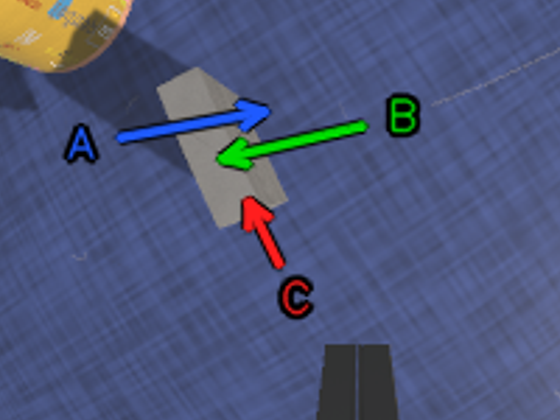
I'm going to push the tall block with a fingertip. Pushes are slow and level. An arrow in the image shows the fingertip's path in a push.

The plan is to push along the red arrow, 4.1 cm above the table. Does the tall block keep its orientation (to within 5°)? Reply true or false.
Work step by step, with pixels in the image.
The push goes from (279, 264) to (248, 202).
In the image, it goes mostly up.
The center of mass is at (230, 151). Projected to the push's height, it's at (222, 150).
The push's line passes through the center of mass.
Pushing up, through the center of mass, slides it with almost no turn.
Answer: true
